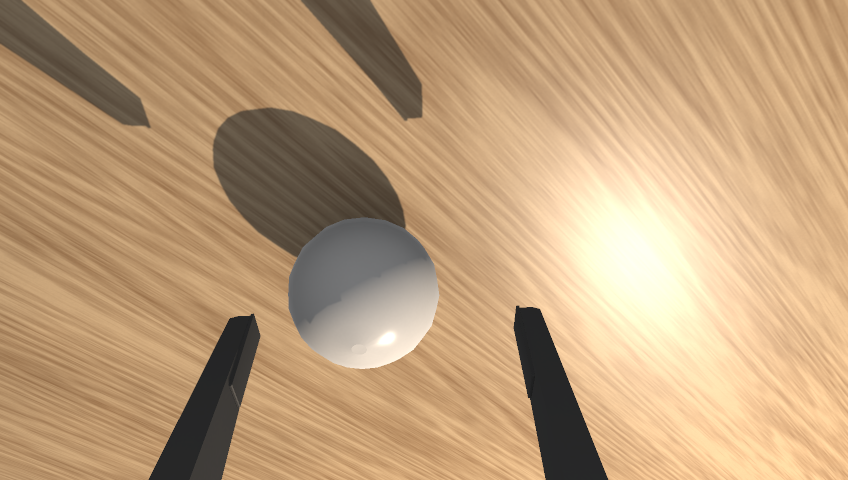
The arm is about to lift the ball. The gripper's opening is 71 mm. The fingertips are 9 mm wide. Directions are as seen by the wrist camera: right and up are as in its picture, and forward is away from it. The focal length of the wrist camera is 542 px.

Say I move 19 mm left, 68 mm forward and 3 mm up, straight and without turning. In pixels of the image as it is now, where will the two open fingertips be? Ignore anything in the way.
(263, 290) and (440, 284)

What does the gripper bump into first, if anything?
The table
